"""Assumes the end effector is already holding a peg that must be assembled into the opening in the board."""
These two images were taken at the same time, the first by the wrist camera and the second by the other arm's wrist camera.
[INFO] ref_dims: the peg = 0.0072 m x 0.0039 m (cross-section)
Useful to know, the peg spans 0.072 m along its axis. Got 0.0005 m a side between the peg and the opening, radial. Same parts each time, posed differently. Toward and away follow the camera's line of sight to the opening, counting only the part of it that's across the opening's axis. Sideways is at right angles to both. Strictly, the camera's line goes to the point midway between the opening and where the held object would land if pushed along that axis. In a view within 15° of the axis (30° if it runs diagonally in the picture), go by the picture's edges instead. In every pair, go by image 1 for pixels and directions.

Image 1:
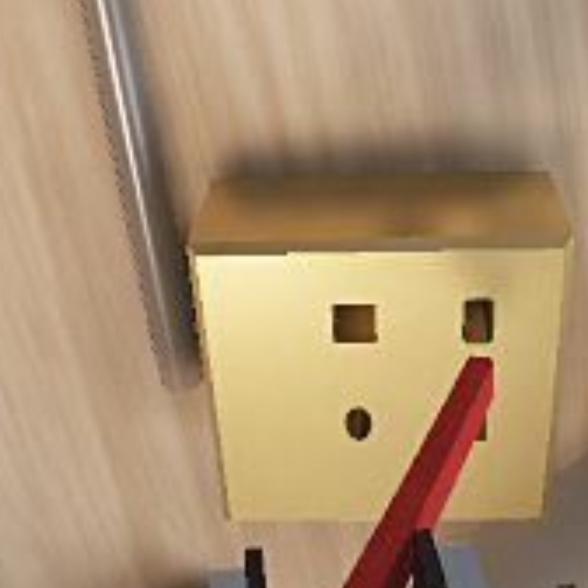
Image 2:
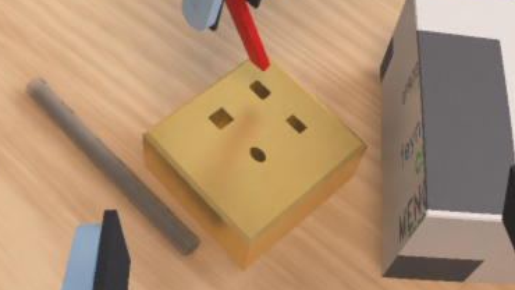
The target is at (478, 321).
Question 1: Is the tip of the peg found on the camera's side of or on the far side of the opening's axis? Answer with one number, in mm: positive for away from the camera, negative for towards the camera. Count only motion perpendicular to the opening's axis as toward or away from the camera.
-1.1
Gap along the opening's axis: 17.6 mm

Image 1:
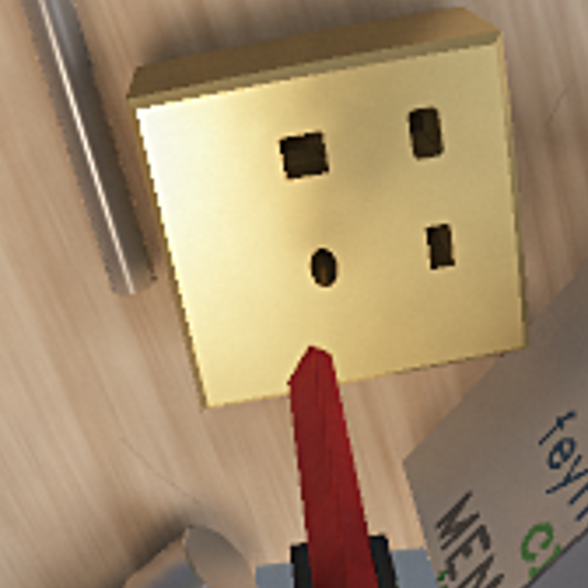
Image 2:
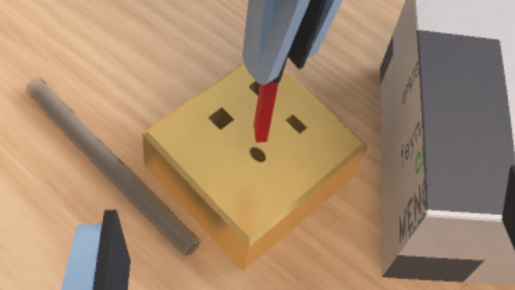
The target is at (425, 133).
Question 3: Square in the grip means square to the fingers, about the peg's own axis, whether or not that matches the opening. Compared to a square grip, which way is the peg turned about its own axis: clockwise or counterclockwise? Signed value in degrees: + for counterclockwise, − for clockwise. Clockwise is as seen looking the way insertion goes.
-32
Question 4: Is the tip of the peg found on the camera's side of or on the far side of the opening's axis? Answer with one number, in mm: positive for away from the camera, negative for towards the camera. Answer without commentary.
+17.4
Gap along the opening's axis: 26.3 mm
